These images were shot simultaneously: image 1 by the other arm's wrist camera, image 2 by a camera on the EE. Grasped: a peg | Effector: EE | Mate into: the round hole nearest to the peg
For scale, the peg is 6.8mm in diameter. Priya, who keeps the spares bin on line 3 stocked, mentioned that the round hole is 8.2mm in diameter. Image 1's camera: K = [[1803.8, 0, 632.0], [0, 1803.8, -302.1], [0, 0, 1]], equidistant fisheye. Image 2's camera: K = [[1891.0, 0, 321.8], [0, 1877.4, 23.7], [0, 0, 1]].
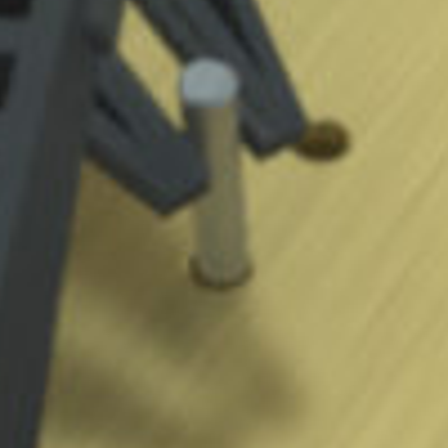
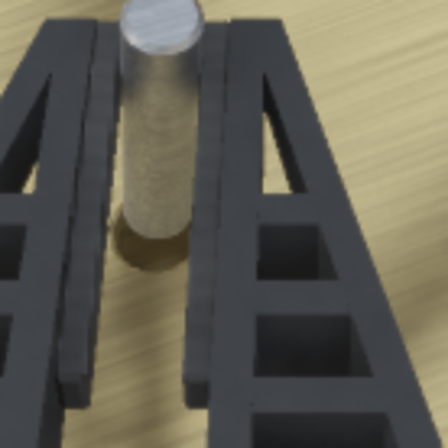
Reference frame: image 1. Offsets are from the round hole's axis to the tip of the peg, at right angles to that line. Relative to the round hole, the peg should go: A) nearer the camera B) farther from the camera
B
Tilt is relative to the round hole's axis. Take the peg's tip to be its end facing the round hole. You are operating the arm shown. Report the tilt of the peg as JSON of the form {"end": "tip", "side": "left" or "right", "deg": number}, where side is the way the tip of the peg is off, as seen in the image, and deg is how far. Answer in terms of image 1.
{"end": "tip", "side": "right", "deg": 2}
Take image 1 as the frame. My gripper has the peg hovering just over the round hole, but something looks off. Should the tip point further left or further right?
Further left.
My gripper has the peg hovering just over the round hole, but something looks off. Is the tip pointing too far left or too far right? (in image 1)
Too far right.
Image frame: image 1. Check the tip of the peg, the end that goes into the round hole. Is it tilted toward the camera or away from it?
Away from it
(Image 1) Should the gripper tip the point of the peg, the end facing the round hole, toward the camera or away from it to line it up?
Toward the camera
